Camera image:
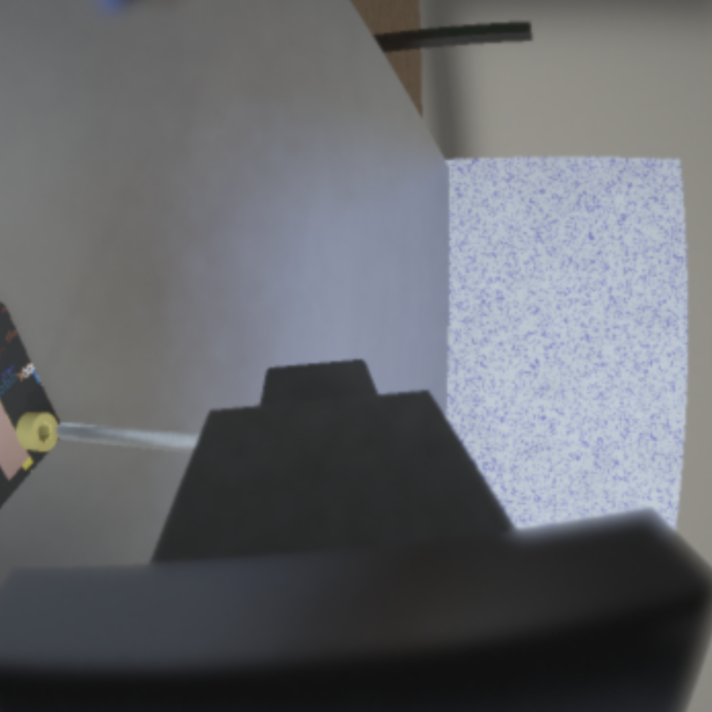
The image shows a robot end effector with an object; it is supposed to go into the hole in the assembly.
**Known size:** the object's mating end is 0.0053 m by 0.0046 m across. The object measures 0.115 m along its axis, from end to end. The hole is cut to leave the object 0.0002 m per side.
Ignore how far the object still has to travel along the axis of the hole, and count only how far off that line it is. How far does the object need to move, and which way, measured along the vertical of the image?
1.0 mm toward the bottom
